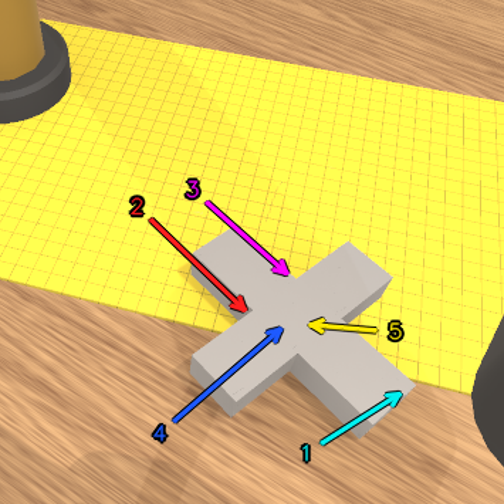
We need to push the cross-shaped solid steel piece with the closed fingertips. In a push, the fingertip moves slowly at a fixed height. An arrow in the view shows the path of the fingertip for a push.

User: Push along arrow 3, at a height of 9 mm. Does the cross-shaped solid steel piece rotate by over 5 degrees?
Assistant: No
